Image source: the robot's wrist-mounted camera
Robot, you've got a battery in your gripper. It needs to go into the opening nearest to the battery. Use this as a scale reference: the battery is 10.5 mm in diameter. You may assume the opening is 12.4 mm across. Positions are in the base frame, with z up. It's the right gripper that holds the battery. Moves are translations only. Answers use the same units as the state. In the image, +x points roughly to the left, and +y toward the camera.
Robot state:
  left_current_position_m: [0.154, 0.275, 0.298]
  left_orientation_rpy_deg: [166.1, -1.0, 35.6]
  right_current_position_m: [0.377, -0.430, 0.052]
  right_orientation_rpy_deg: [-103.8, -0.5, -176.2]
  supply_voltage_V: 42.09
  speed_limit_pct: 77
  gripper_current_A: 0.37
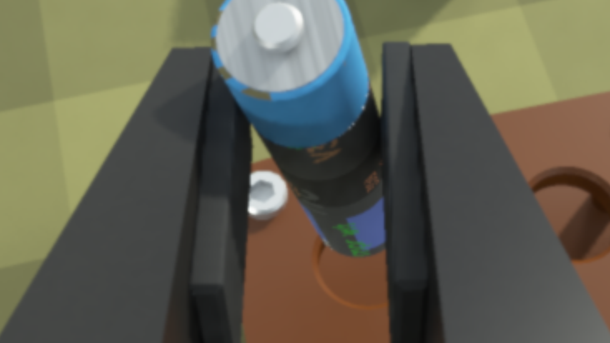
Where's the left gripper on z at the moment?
0.298 m

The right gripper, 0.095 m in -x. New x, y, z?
[0.282, -0.430, 0.052]

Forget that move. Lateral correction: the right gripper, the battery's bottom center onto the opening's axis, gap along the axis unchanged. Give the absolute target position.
[0.376, -0.431, 0.052]
